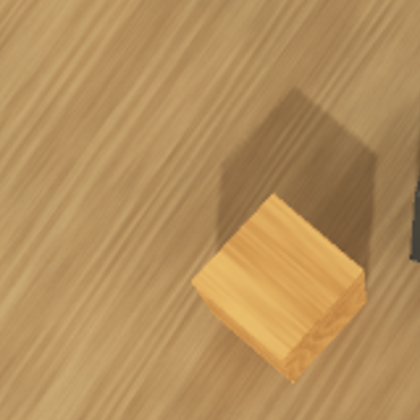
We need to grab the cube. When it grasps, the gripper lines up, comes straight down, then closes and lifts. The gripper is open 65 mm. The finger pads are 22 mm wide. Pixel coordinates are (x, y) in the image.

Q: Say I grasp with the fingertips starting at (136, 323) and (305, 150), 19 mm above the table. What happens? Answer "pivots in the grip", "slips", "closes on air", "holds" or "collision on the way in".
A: holds
